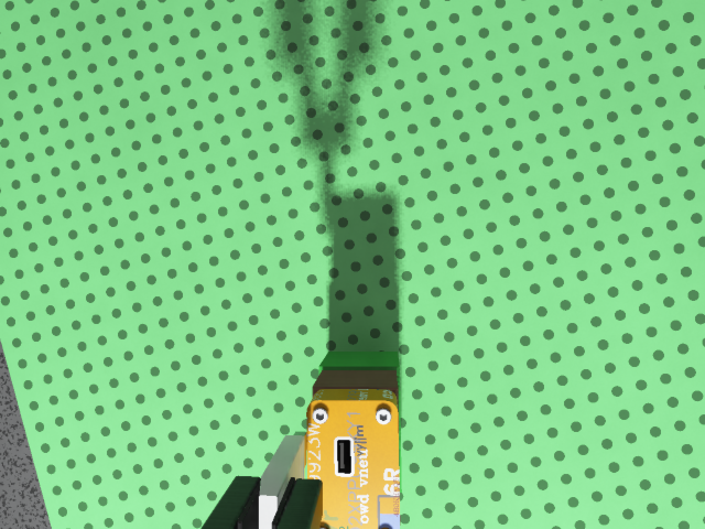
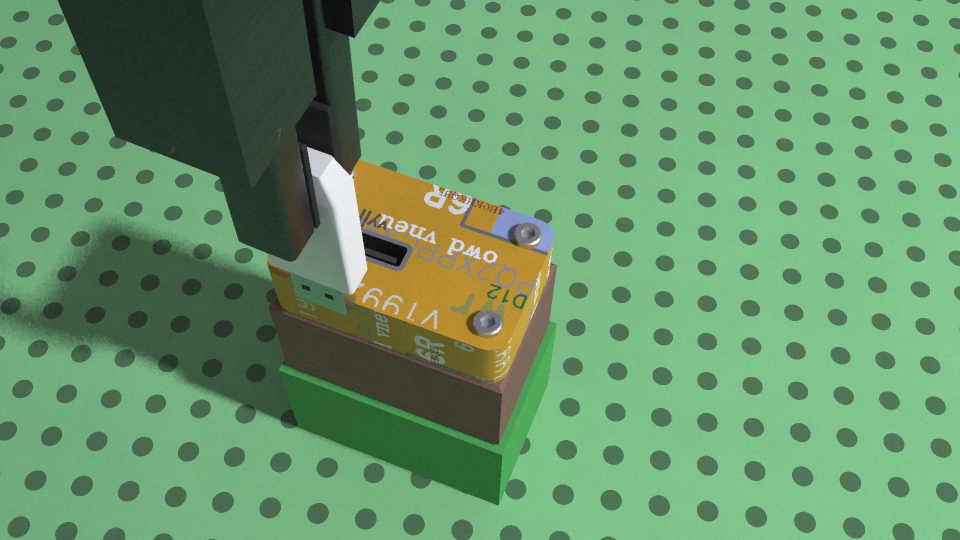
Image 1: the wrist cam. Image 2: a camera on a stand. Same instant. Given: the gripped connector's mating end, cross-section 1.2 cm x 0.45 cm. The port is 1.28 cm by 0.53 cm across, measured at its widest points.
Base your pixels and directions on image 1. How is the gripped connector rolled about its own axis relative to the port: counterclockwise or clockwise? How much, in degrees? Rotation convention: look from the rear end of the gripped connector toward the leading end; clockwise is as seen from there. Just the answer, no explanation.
Clockwise, 1°
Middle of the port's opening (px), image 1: (344, 456)
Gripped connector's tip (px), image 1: (301, 447)
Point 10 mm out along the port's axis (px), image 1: (341, 468)
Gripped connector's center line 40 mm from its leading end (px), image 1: (274, 504)
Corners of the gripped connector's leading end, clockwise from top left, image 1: (295, 431), (307, 431), (306, 463), (295, 462)
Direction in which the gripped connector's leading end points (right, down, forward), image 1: [0.07, 0.00, 1.00]
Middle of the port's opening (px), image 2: (376, 248)
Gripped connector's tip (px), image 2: (326, 297)
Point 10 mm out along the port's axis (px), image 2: (373, 222)
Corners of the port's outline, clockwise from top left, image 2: (355, 230), (408, 248), (398, 267), (345, 248)
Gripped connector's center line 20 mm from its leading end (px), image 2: (313, 244)
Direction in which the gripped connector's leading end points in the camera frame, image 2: [-0.01, 0.53, 0.85]
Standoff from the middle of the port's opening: 1.8 mm
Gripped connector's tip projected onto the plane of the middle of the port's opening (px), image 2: (327, 302)
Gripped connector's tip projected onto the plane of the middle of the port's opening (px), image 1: (301, 445)
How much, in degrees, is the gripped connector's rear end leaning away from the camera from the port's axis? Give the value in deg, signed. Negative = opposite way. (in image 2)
0
